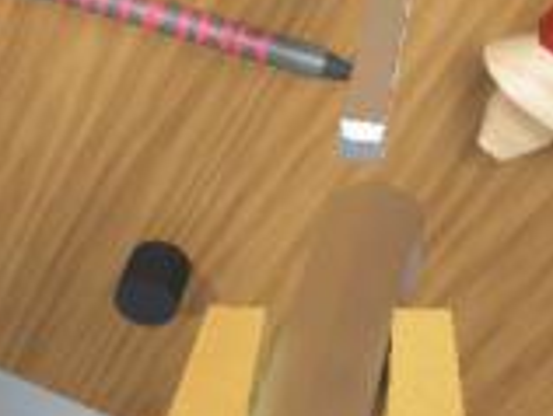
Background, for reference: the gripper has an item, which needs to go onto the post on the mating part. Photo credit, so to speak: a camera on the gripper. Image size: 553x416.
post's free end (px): (359, 148)
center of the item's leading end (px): (377, 217)
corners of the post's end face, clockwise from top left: (342, 130), (379, 135), (376, 165), (340, 160)
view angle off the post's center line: 35.8°
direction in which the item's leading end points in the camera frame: [0.15, -0.62, 0.77]
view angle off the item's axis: 40.6°
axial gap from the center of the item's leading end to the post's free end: 0.010 m
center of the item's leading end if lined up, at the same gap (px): (350, 191)
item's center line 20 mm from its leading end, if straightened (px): (360, 317)
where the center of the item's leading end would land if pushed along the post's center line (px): (385, 174)

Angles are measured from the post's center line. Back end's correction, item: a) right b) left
a

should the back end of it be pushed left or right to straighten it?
right

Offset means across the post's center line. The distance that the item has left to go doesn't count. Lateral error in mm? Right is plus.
4 mm

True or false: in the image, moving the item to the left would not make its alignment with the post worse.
True

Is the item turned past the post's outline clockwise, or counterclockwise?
counterclockwise

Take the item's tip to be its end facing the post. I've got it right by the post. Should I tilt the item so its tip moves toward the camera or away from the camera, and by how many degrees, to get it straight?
Tip away from the camera, 1.6°

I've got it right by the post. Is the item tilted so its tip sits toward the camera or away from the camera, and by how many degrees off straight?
Tip toward the camera, 1.6°

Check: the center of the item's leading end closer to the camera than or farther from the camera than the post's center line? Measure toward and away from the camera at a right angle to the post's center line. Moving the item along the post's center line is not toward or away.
farther

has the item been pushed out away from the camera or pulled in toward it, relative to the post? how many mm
pushed out away from the camera, 4 mm

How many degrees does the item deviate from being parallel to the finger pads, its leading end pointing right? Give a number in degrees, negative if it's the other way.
+7.9
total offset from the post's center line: 0.006 m
